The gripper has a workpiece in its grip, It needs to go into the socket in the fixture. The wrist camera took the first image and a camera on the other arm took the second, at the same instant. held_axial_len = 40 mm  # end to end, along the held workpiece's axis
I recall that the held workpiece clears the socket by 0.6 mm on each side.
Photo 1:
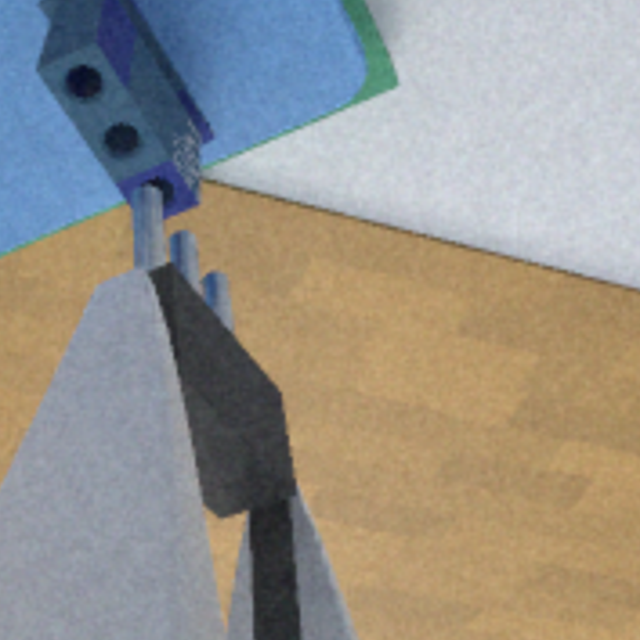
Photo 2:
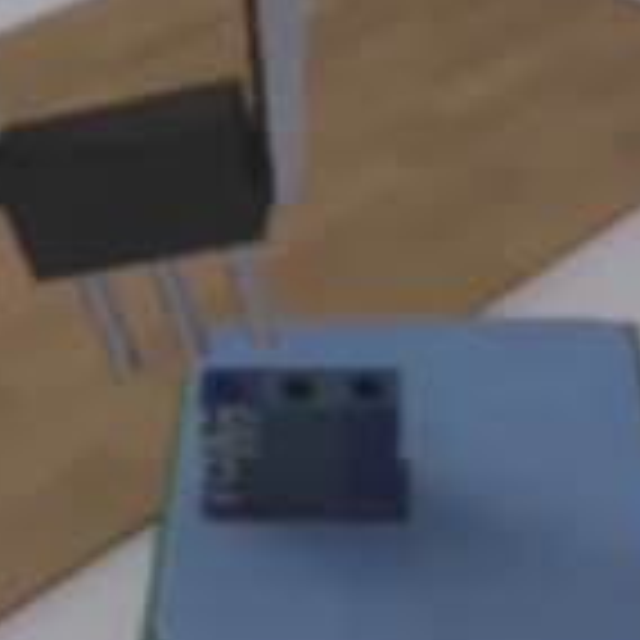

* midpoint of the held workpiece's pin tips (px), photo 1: (182, 240)
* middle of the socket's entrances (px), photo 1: (121, 140)
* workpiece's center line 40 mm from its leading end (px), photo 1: (201, 451)
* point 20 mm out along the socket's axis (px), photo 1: (112, 212)
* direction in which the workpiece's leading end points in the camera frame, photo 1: [-0.08, -0.70, 0.71]
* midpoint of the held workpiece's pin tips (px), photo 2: (195, 354)
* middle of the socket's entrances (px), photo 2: (299, 387)
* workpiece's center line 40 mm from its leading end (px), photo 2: (113, 125)
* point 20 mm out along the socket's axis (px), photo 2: (293, 285)
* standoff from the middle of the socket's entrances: 8.6 mm
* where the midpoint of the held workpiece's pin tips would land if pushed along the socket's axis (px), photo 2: (201, 396)
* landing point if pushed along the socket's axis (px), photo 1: (183, 209)

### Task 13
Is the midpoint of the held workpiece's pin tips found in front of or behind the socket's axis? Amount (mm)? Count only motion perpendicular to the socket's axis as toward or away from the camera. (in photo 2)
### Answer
in front, 0.1 mm

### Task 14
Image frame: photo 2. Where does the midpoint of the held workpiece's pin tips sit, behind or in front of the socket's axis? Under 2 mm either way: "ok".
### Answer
ok

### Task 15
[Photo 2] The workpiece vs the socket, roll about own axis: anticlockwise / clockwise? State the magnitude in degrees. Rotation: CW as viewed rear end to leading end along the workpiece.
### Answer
0.0°

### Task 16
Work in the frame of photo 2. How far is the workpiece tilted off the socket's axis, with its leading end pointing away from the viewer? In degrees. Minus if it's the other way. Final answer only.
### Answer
-1.4

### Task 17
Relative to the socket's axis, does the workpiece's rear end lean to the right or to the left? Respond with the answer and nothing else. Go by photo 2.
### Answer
left

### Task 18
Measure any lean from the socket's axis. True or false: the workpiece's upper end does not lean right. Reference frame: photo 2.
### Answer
true

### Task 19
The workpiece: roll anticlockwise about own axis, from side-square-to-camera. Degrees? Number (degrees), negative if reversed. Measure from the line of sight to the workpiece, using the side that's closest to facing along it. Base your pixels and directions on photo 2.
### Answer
-17.5
